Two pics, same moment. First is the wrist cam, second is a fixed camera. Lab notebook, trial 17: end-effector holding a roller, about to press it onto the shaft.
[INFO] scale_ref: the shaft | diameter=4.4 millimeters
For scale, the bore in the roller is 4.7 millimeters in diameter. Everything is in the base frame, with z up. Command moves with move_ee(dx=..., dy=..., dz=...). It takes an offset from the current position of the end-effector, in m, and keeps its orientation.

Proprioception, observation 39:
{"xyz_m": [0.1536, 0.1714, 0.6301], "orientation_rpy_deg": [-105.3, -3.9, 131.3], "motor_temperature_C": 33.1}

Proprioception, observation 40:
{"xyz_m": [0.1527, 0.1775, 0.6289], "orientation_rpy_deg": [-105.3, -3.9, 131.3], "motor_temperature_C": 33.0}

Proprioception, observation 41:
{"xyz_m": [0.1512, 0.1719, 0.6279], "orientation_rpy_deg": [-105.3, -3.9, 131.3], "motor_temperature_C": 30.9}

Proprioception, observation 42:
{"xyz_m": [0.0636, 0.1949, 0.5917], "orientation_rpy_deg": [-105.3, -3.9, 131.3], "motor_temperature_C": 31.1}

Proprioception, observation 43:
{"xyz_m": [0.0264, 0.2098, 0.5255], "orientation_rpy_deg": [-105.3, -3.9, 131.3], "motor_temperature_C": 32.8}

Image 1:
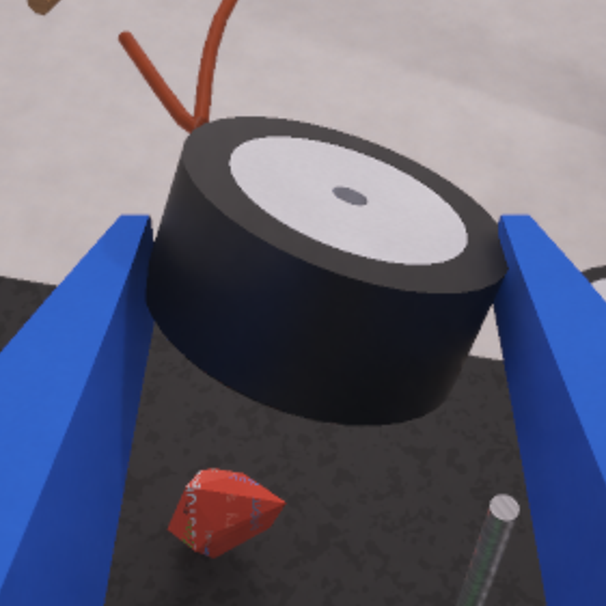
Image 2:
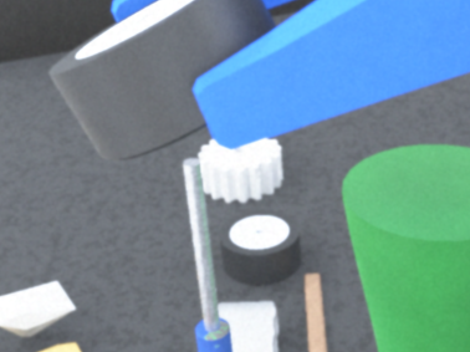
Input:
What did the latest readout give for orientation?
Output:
[-105.3, -3.9, 131.3]
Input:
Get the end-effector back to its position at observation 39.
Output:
move_ee(dx=0.1272, dy=-0.0384, dz=0.1046)
